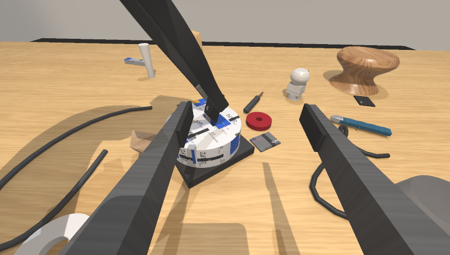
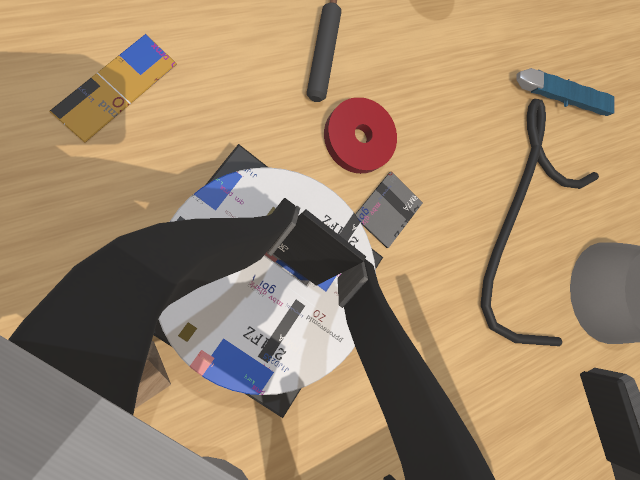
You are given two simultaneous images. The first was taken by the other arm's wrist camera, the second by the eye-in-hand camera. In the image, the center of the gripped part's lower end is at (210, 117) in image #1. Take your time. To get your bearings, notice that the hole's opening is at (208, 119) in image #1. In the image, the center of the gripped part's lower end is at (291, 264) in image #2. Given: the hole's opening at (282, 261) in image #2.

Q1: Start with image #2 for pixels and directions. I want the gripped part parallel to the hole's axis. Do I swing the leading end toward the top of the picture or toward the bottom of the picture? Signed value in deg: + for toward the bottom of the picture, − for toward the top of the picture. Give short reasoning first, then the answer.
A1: Leading end at (291, 264)
30 mm back along its center line: (332, 237)
If it were straight, that would be at (317, 260)
The difference has a component of 23.6 px toward the top of the picture
At about 3.3 px/mm, that's 23.6 / 3.3 = 7.2 mm
Its back end leans asin(7.2 / 30) = 14° that way, so its leading end points toward the bottom of the picture
Answer: -14
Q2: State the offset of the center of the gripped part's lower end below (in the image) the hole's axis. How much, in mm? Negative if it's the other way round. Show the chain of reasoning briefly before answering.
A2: Leading end at (291, 264), hole at (282, 261)
Gap along the axis ≈ 4.1 mm
Pushed straight in, it lands at (288, 265)
Its miss has a component of 3.3 px toward the bottom of the picture
Scale that way ≈ 2.68 px/mm
Offset = 3.3 / 2.68 = 1.2 mm
Answer: 1.2
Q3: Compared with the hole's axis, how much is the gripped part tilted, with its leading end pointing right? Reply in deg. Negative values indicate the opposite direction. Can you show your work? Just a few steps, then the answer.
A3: Leading end at (291, 264)
30 mm back along its center line: (332, 237)
If it were straight, that would be at (317, 260)
The difference has a component of 16.9 px right
At about 3.13 px/mm, that's 16.9 / 3.13 = 5.4 mm
Its back end leans asin(5.4 / 30) = 10° that way, so its leading end points left
Answer: -10
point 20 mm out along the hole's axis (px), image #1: (207, 104)
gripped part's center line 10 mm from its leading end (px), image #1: (212, 109)
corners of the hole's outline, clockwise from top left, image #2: (257, 236), (312, 277), (306, 286), (251, 245)
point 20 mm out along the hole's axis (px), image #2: (296, 258)
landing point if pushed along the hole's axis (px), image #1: (210, 120)
